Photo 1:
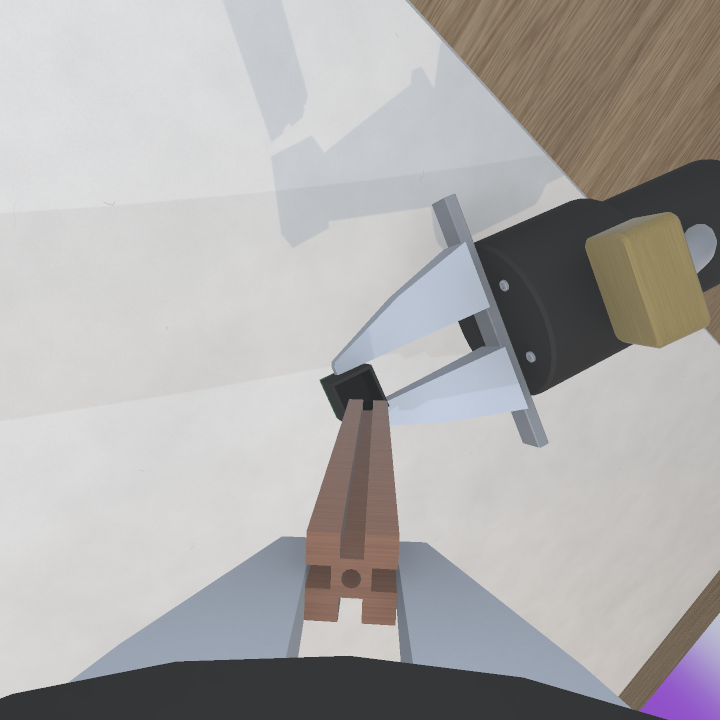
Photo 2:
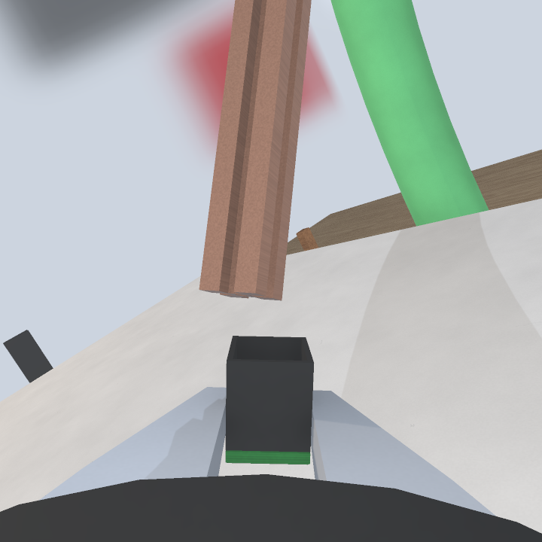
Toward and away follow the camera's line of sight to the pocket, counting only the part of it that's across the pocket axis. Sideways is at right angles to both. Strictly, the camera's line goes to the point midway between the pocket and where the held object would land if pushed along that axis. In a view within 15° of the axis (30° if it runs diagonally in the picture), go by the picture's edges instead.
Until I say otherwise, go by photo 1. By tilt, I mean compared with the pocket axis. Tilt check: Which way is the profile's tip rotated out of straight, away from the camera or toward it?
The tip is rotated 14° away from the camera.

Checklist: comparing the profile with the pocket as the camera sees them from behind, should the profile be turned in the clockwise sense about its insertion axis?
No

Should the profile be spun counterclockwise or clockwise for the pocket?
Counterclockwise

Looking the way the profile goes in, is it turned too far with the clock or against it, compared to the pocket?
With it

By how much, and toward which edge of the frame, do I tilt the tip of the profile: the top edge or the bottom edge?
9° toward the bottom edge

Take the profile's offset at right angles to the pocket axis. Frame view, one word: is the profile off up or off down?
down
